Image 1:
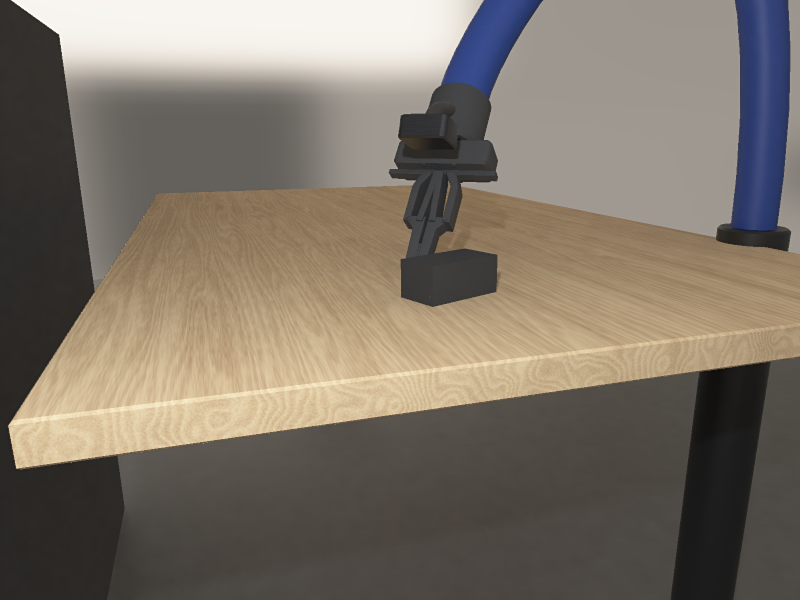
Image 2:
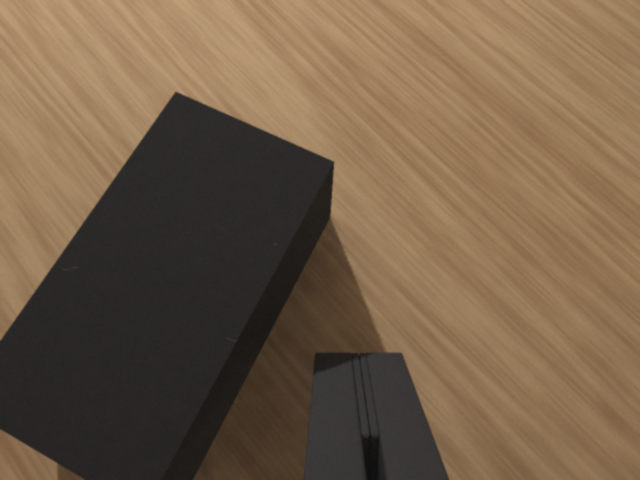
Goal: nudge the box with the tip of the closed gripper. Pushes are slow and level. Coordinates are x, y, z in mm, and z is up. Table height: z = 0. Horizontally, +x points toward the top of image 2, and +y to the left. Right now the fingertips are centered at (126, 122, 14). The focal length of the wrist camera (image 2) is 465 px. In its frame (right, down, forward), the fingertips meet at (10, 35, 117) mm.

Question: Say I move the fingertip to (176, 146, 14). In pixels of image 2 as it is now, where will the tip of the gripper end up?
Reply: (268, 196)

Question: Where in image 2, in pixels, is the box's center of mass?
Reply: (184, 289)

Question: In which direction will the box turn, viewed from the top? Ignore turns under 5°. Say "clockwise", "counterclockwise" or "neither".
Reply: counterclockwise
